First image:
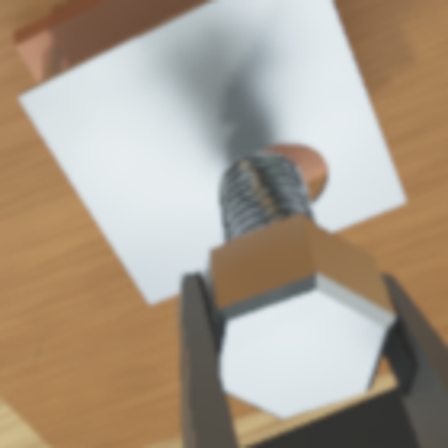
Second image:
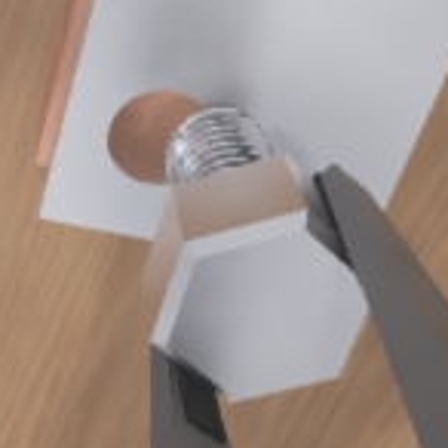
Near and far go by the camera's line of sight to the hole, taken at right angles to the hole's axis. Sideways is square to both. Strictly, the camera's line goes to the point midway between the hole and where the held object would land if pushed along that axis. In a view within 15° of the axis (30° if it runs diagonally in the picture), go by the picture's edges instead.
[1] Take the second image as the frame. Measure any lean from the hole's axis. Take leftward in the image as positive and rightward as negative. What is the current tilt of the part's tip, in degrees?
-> 2°
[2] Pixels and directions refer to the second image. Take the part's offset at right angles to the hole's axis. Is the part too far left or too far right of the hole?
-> right
